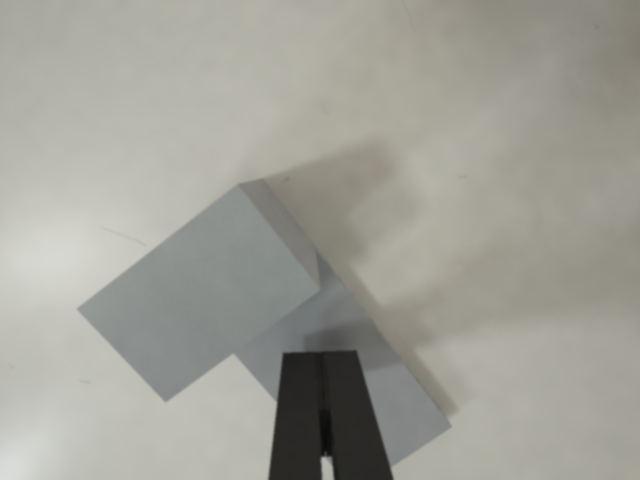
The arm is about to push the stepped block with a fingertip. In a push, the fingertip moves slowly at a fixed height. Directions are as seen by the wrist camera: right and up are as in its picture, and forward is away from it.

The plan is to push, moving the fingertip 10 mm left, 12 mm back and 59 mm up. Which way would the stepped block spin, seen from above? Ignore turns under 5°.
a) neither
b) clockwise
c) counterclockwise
c

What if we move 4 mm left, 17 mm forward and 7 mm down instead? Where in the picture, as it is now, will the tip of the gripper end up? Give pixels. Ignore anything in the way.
(311, 371)

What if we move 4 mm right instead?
(328, 370)
